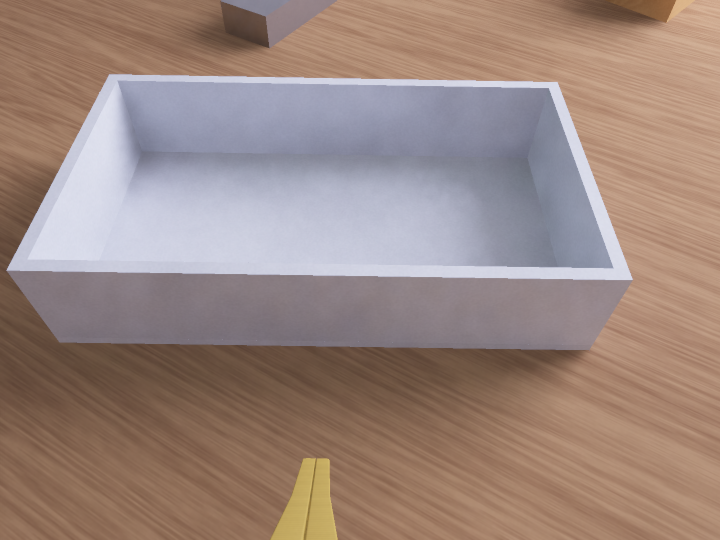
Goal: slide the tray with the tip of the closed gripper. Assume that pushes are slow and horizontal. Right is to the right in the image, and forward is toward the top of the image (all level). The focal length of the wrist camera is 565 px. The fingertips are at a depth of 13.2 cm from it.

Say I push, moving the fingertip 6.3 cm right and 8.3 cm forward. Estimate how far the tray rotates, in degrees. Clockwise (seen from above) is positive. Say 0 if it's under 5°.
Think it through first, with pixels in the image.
The push goes from (316, 472) to (522, 220).
In the image, it goes mostly up.
The center of mass is at (330, 213). Projected to the push's height, it's at (329, 194).
The push's line passes right of the center of mass.
Pushing up, right of the center of mass, turns it counterclockwise.
Answer: -21
